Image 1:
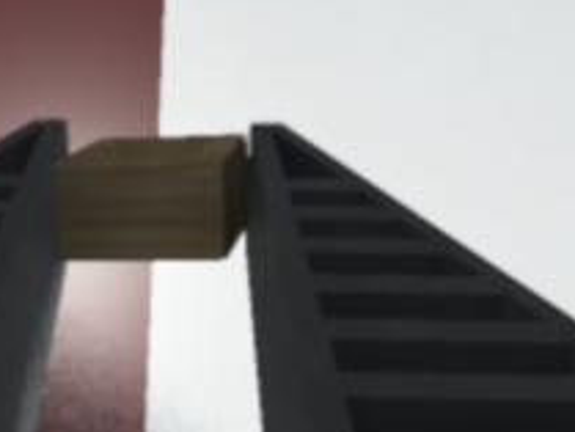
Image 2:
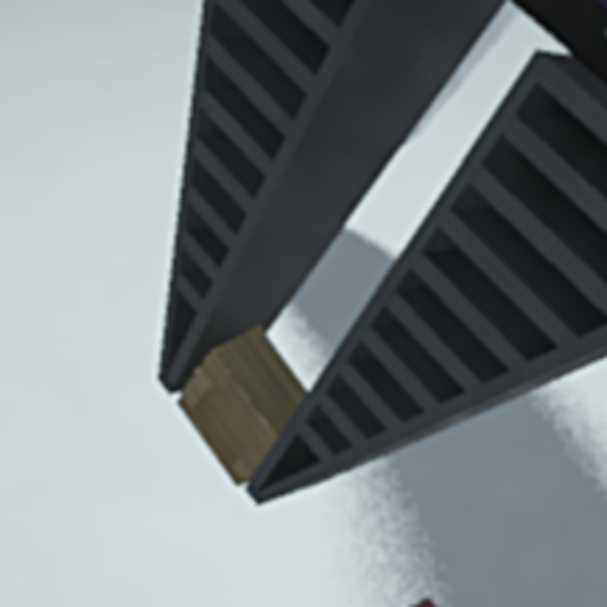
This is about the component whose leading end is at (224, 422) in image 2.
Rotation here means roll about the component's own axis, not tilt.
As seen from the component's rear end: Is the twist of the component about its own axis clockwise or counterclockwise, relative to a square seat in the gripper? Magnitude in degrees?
Counterclockwise, 13°
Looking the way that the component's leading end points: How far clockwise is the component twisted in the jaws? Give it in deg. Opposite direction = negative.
-13
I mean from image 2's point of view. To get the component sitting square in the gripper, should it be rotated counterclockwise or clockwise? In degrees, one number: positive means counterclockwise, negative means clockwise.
13
